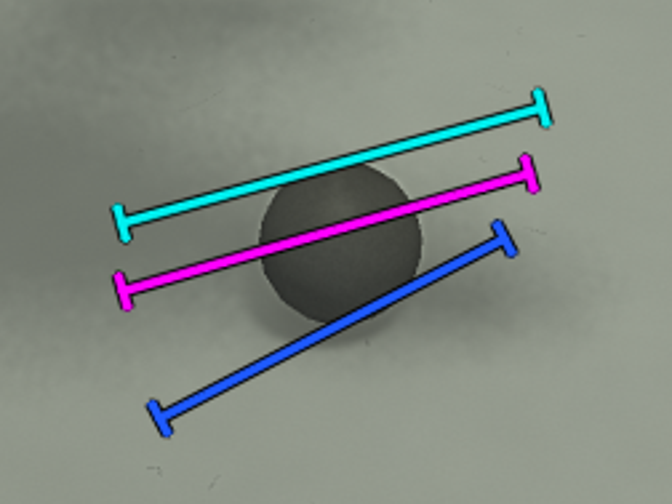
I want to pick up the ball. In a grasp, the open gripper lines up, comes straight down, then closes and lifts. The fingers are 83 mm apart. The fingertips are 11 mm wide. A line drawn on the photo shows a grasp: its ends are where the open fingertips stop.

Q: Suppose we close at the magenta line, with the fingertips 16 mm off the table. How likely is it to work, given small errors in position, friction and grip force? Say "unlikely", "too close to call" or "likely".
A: likely
